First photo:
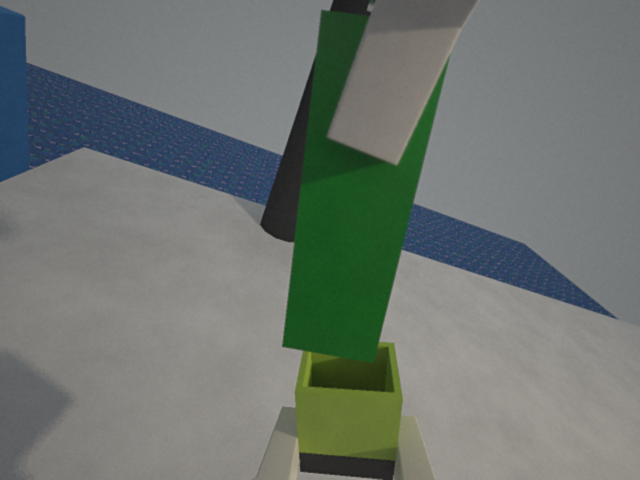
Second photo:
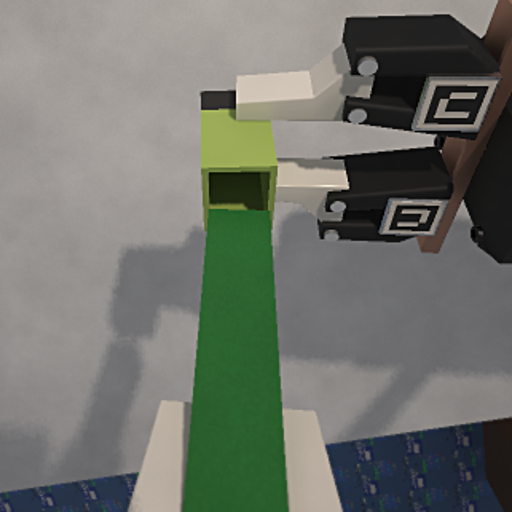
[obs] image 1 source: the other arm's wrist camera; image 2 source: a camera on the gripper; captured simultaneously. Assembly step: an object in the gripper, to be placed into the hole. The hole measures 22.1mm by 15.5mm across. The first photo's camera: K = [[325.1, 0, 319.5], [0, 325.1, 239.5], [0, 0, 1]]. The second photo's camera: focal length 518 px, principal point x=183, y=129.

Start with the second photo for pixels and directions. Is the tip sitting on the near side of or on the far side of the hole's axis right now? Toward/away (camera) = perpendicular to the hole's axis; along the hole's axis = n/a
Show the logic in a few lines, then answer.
The second photo: tip at x=238, y=241, hole at x=238, y=201
The first photo: tip at x=329, y=335, hole at x=348, y=365
Let g be the gap along the axis, d the offset away from the second photo's camera, and s the offset to the right in the second photo
s ≈ -0.8 mm
In the second photo it looks 10.2 mm out along the axis: 0.76 g + 0.65 d = 10.2
In the first photo it looks -5.0 mm across the axis (right is positive): -1.0 d + 0.06 s = -5.0
Solving: g = 9.2 mm, d = 5.0 mm
Answer: Far side

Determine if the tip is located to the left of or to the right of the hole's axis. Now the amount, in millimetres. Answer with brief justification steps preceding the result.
Tip at x=238, y=241, hole at x=238, y=201
Gap along the axis ≈ 9.2 mm
Pushed straight in, it lands at x=236, y=213
Its miss has a component of 2.8 px left
Scale that way ≈ 3.77 px/mm
Offset = 2.8 / 3.77 = 0.7 mm
Answer: 0.7 mm left

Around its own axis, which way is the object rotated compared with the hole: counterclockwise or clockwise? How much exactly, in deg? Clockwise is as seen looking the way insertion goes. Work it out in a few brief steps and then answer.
Across its tip, its midline runs from x=209, y=240 to x=268, y=242
Matched to the hole, that would run from x=209, y=240 to x=268, y=242
So it's rolled about 0°
Answer: 0°

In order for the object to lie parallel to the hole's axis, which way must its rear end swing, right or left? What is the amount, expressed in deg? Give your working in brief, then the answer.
Tip at x=238, y=241
50 mm back along its center line: x=236, y=447
If it were straight, that would be at x=254, y=465
The difference has a component of 16.7 px left
At about 5.58 px/mm, that's 16.7 / 5.58 = 3.0 mm
Its rear end leans asin(3.0 / 50) = 3° that way, so its tip points right
Answer: 3° right

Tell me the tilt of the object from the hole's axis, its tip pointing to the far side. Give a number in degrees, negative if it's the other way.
9

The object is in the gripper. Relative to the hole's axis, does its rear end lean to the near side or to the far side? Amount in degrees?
9° to the near side
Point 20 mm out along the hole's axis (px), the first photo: x=350, y=301
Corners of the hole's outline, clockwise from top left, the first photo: x=310, y=342, x=388, y=346, x=394, y=392, x=302, y=386
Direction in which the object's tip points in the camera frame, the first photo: [-0.14, 0.92, 0.36]
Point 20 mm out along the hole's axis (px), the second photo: x=243, y=266
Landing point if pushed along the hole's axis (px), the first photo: x=329, y=362

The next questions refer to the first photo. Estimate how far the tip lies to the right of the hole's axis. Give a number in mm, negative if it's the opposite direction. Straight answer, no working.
-4.9

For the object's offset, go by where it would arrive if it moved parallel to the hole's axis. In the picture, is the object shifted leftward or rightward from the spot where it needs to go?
It's shifted leftward.
